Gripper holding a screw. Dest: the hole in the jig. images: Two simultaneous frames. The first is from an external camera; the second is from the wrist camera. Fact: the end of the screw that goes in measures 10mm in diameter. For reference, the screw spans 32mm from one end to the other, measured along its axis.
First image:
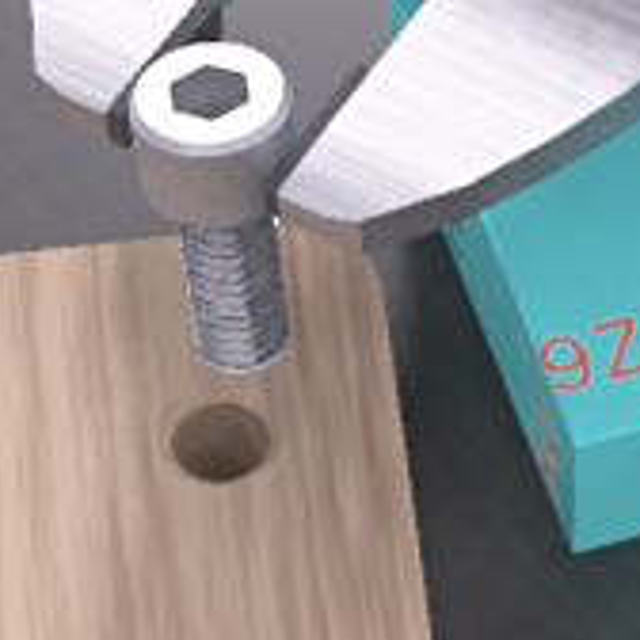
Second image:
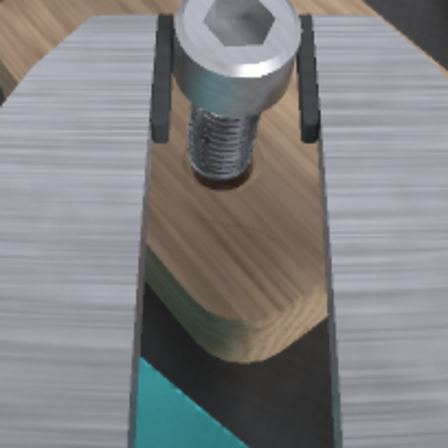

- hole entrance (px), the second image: (222, 159)
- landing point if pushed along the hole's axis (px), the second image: (219, 186)
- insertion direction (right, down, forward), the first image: [0.03, 0.46, 0.89]
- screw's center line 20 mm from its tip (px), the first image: (222, 190)
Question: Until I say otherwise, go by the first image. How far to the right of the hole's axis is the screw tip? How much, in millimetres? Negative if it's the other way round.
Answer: +4
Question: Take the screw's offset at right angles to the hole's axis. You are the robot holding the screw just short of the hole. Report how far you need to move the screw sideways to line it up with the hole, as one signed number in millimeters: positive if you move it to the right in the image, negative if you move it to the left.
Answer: -4 mm
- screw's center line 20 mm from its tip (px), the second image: (230, 76)
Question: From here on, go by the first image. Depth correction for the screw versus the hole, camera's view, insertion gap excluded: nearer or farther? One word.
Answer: nearer
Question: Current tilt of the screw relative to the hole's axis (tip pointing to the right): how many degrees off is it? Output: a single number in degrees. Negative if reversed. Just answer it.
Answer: +1
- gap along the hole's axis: 9 mm
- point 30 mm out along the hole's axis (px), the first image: (194, 238)
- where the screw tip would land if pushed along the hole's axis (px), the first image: (250, 399)
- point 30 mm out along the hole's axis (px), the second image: (219, 32)
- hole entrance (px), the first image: (220, 432)
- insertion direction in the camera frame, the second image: [0.00, 0.67, 0.74]
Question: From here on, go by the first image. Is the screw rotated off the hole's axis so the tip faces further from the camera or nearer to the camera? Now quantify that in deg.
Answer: 7 degrees nearer
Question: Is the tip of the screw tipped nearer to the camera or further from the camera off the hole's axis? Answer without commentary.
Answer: nearer
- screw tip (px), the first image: (243, 342)
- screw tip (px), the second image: (218, 152)
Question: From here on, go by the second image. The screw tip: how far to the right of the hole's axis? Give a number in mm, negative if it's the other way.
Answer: 0
